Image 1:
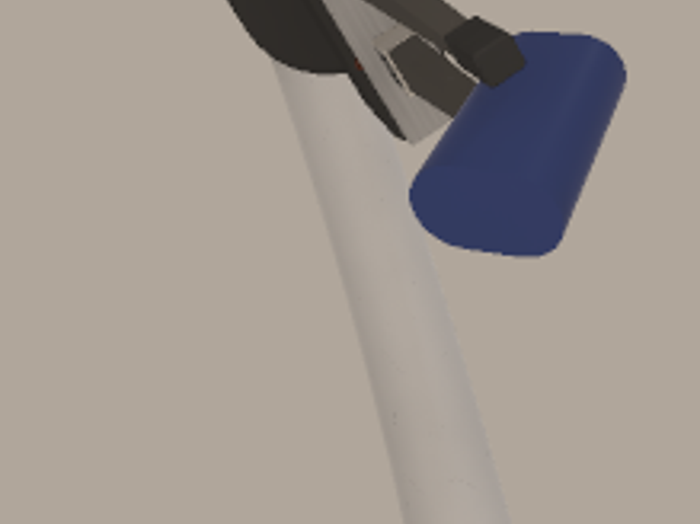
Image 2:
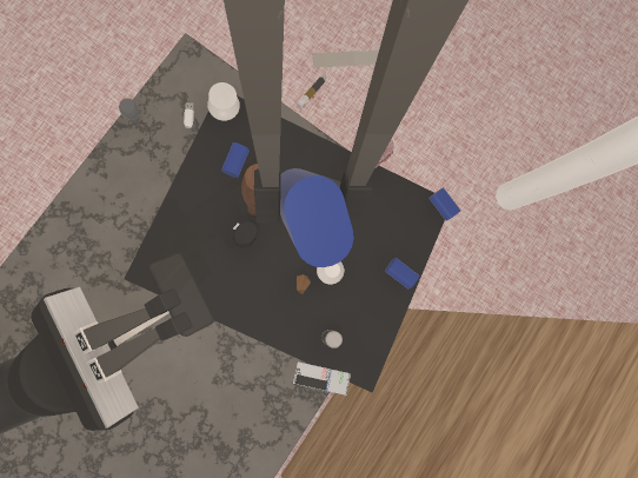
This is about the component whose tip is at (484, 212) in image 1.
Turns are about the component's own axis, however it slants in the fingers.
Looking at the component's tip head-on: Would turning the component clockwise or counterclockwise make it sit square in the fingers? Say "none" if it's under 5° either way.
Counterclockwise

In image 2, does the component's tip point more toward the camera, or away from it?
Away
